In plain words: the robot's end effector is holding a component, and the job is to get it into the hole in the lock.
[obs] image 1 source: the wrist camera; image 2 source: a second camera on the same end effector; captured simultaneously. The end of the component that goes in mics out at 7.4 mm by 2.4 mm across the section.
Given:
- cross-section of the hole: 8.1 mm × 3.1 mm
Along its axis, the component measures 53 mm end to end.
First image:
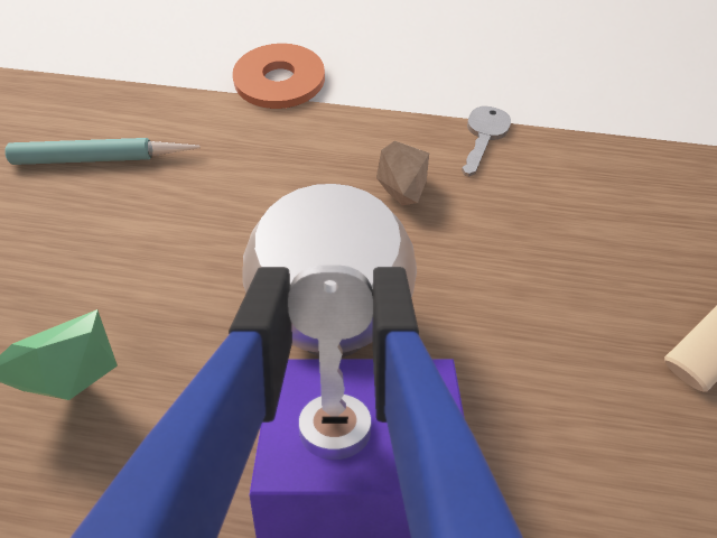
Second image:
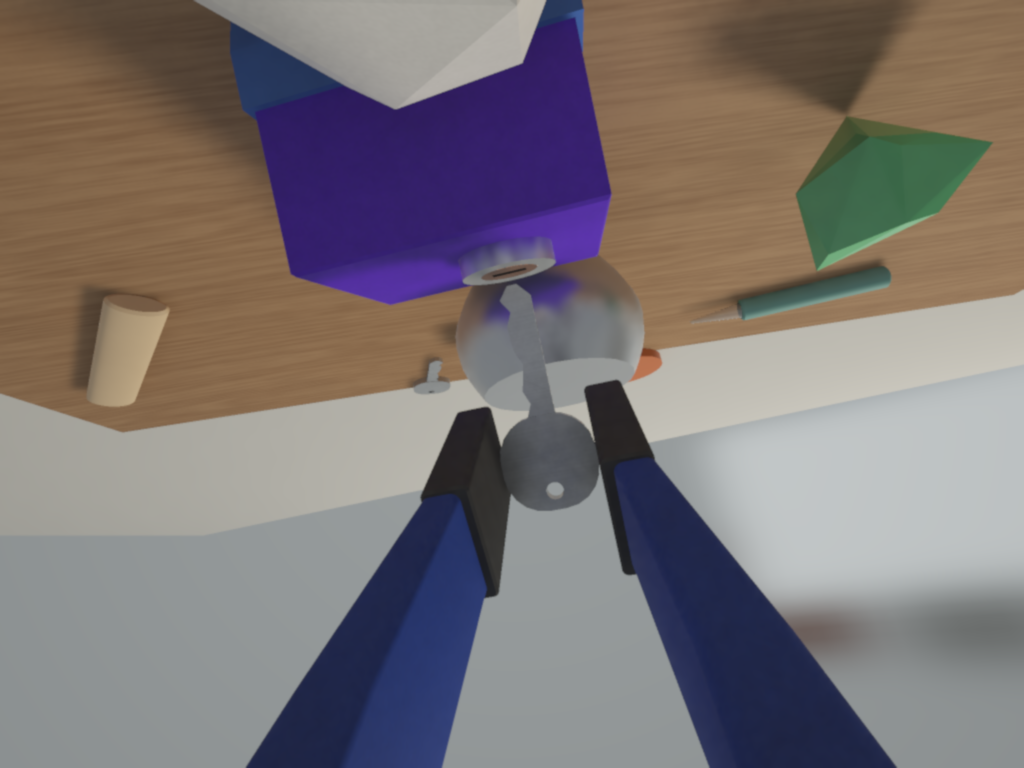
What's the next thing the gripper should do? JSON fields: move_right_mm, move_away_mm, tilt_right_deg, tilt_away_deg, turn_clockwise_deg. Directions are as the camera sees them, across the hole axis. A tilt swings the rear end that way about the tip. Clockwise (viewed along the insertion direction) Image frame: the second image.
{"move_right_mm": 0.0, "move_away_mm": 0.1, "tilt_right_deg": 0, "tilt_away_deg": 0, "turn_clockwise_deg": 0}
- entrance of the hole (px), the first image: [334, 420]
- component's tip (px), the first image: [334, 413]
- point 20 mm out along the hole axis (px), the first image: [333, 372]
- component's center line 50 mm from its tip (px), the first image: [330, 278]
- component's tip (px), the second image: [512, 285]
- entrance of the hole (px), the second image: [509, 272]
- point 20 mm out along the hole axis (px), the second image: [527, 356]
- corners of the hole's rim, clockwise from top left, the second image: [491, 275], [525, 267], [526, 269], [493, 277]
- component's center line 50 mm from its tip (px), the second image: [556, 494]
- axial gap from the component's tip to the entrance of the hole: 3.2 mm
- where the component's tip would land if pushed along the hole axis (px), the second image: [509, 272]
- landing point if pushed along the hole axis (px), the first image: [334, 420]
